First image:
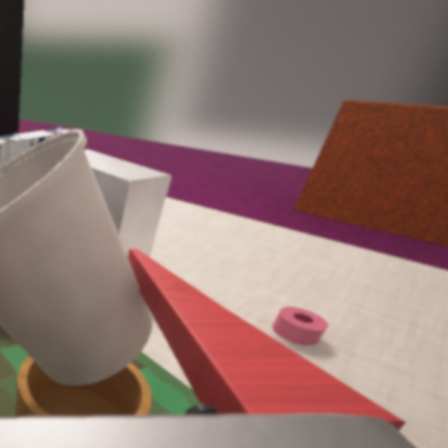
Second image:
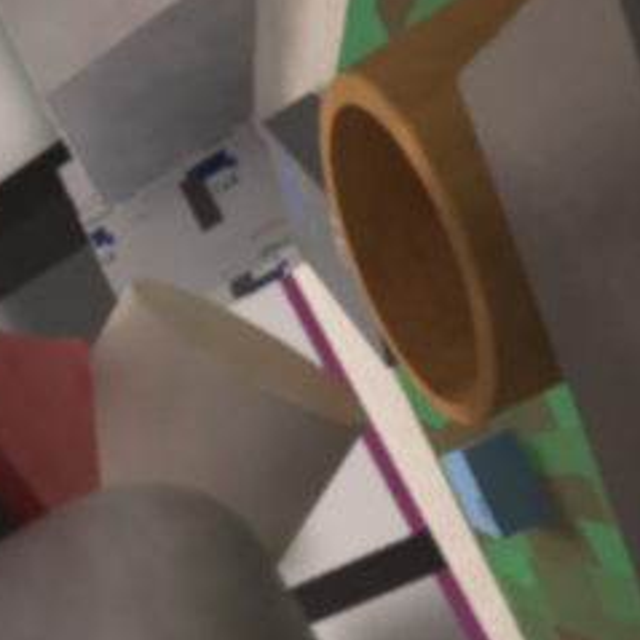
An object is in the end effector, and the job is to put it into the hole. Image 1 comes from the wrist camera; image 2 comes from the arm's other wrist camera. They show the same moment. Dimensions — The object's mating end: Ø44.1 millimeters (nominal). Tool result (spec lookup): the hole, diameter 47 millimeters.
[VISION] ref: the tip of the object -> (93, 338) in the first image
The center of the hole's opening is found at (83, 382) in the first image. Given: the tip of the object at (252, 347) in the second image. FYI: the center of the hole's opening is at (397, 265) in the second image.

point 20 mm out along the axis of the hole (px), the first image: (90, 345)
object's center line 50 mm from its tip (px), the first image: (23, 231)
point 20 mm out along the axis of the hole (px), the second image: (274, 333)
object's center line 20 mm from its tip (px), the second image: (189, 450)
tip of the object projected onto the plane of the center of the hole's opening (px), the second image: (399, 265)
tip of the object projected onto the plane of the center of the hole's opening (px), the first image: (84, 384)

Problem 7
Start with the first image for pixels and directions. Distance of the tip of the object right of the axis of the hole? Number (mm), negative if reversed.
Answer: +0.5

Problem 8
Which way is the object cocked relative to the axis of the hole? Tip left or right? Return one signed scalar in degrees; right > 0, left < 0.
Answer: +34
